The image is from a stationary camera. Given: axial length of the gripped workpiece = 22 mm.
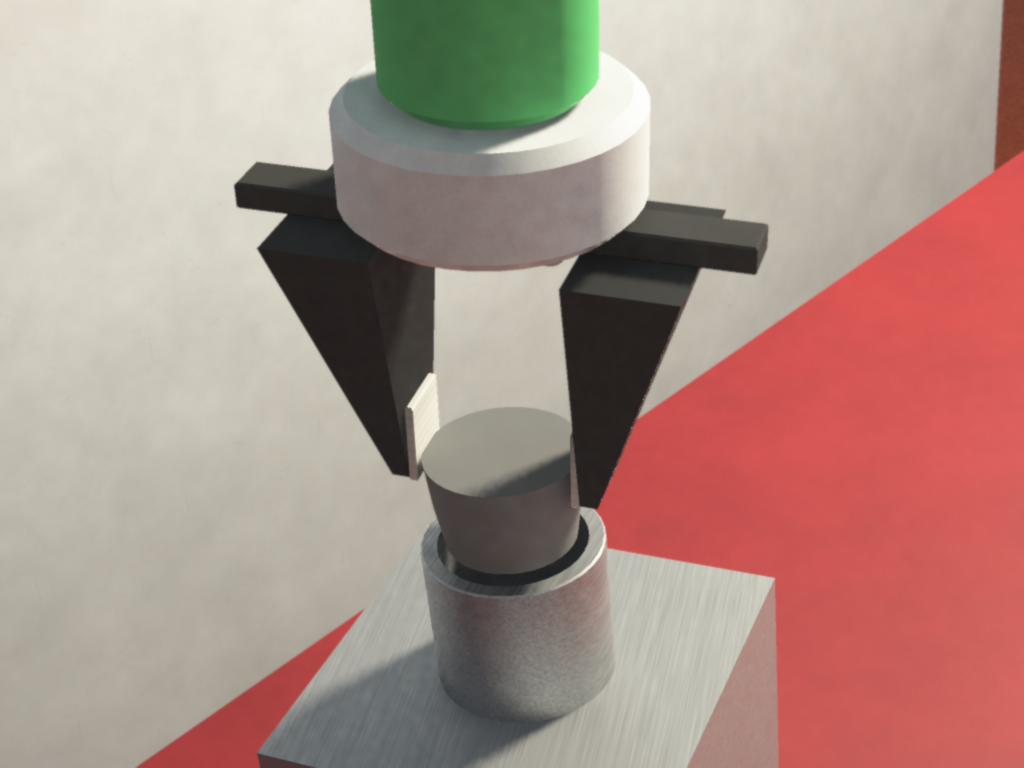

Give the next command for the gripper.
It's lined up and straight, so slide it straight in.
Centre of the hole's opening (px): [512, 539]
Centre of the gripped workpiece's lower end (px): [511, 533]
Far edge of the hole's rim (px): [507, 495]
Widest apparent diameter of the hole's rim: 153 px
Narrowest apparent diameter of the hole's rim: 90 px
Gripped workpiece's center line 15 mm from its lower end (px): [505, 478]
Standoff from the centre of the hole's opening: 1.6 mm
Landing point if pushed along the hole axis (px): [512, 539]
